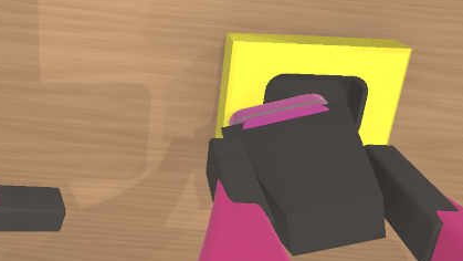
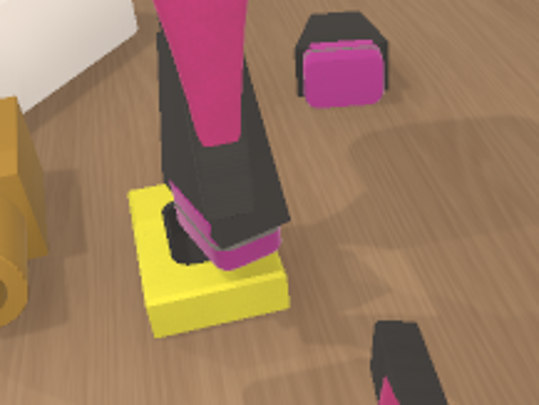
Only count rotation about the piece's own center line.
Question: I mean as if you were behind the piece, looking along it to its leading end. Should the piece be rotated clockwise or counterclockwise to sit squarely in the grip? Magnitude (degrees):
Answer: 17° clockwise
